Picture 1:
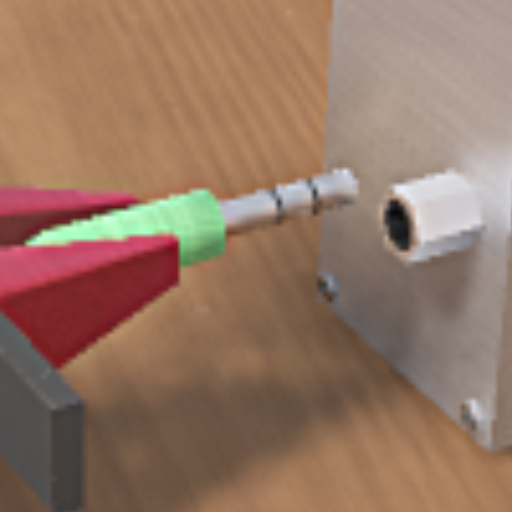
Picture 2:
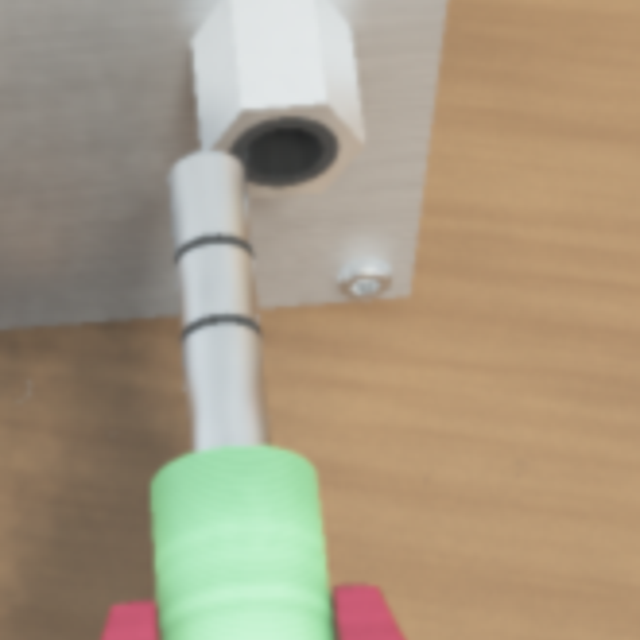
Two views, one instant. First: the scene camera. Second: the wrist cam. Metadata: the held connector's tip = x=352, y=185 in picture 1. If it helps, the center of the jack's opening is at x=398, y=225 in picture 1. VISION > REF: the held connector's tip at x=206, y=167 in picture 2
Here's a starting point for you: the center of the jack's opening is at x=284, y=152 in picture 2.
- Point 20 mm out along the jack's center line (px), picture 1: x=304, y=251
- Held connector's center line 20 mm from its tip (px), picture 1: x=257, y=211
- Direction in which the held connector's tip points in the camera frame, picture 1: [0.93, -0.27, 0.27]
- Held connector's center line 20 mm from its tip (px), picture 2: x=224, y=373
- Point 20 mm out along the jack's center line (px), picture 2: x=305, y=346
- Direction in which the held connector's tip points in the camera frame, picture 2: [-0.07, -0.91, 0.41]
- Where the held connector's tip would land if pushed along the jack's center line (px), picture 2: x=201, y=110
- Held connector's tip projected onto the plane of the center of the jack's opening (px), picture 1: x=380, y=177

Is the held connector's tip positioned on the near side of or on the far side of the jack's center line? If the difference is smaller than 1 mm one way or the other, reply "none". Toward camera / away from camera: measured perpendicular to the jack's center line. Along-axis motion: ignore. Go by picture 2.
Near side

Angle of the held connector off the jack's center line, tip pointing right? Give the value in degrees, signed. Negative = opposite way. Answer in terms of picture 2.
0

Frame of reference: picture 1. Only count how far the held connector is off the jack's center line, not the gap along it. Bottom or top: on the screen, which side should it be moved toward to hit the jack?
bottom

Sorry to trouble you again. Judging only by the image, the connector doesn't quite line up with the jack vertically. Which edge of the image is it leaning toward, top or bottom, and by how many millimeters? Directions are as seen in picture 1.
Top, 9.4 mm
